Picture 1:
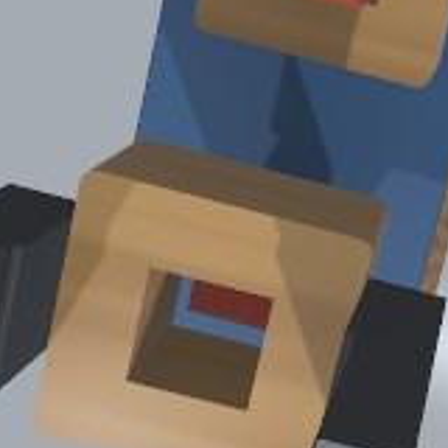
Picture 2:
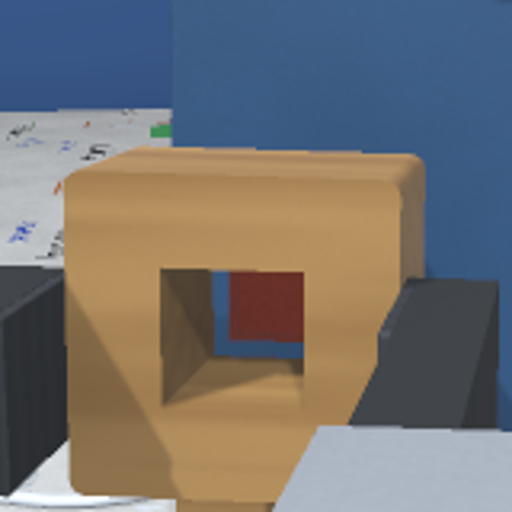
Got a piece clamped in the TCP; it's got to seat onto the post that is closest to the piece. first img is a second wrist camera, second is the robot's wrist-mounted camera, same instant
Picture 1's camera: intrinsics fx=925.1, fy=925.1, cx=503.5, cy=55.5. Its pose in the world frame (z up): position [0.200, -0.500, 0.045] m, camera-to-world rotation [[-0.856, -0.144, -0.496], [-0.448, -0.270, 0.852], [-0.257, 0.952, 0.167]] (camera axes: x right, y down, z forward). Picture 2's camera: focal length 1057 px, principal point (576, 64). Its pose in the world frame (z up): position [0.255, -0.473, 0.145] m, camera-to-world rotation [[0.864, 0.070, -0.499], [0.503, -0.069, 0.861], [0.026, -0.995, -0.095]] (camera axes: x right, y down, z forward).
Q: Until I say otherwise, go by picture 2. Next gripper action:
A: It's lined up and straight, so push it straight on.

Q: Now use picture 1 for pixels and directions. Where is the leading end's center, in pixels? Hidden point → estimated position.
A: (236, 288)

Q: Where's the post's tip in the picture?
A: (239, 284)

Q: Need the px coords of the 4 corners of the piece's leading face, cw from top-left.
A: (135, 134), (392, 201), (333, 433), (87, 371)

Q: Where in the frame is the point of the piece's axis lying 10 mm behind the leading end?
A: (212, 321)

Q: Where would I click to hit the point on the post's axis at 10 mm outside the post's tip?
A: (215, 316)

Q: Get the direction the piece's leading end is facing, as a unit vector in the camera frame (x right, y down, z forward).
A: [0.02, -0.17, 0.99]

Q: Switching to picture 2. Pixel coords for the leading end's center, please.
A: (276, 295)

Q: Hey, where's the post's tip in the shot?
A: (279, 292)

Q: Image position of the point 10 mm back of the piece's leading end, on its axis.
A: (248, 324)

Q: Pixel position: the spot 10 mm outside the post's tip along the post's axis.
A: (252, 320)

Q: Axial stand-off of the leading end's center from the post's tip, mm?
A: 1 mm

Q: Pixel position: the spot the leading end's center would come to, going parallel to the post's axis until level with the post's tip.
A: (279, 292)

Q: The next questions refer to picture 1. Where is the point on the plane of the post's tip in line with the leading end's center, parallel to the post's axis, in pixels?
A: (239, 284)

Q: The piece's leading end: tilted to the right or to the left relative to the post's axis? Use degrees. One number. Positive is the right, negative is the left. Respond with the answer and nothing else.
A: -0.5
